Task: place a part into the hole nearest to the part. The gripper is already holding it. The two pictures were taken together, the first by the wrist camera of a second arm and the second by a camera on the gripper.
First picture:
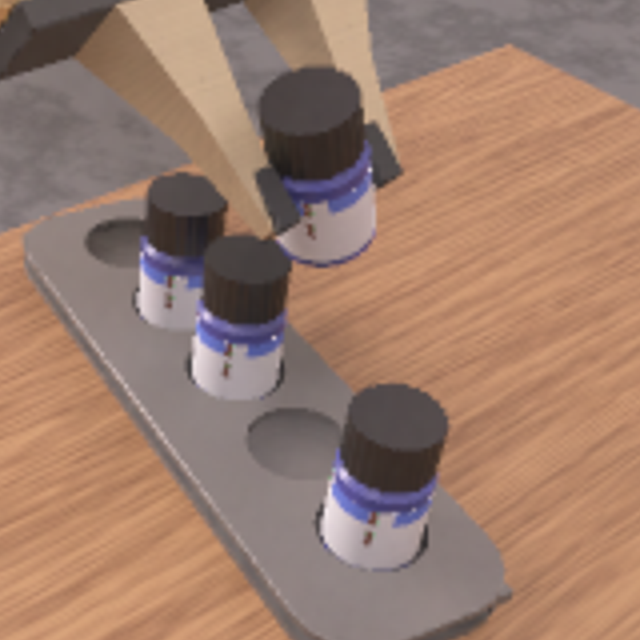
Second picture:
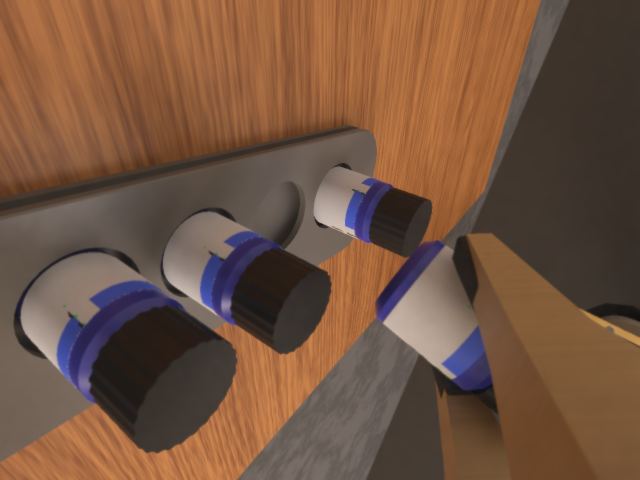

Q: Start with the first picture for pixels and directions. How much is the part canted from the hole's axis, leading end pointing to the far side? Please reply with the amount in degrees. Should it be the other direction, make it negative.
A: 14
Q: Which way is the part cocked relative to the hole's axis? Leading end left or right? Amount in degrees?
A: right, 12°
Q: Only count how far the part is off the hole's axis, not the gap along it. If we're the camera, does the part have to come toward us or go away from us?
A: toward us
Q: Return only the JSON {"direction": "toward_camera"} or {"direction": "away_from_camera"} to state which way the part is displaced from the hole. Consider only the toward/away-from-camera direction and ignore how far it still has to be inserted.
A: {"direction": "away_from_camera"}
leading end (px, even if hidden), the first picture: (327,237)
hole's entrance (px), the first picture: (299,442)
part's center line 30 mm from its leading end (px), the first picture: (313,130)
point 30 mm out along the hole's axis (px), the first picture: (316,339)
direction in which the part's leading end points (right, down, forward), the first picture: [0.20, 0.58, 0.79]
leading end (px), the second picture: (399,273)
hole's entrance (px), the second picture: (280,219)
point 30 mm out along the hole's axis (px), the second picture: (365,259)
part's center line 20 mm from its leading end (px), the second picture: (479,335)
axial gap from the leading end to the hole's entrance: 44.9 mm
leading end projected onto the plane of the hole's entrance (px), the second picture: (248,203)
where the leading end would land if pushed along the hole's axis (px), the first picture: (301,395)
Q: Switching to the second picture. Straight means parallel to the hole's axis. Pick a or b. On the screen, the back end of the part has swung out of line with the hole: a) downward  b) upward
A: a
